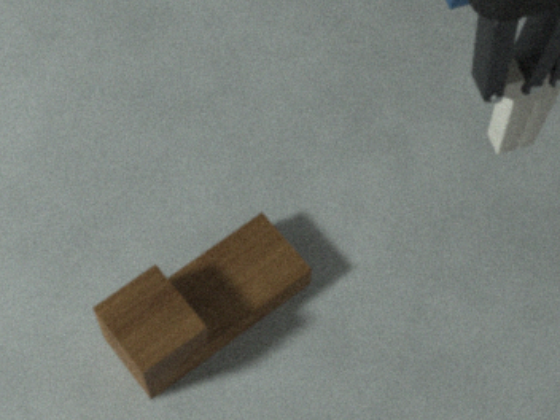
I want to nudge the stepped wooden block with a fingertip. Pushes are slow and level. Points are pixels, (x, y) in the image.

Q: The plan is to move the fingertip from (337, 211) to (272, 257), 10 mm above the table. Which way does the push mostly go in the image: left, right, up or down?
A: left

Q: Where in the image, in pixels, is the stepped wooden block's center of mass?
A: (190, 310)

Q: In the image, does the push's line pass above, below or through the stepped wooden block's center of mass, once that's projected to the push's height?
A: Through it

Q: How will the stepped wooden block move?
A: It slides along with almost no turn.
